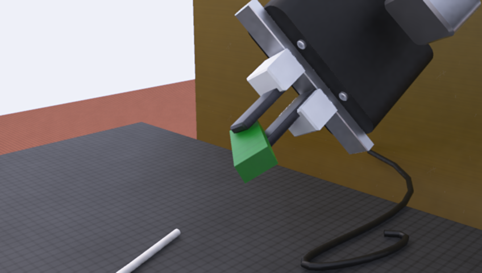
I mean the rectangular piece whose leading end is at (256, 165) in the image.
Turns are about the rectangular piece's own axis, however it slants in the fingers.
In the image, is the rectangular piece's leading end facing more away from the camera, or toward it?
toward
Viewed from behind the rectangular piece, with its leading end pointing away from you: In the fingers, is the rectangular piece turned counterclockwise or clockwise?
counterclockwise
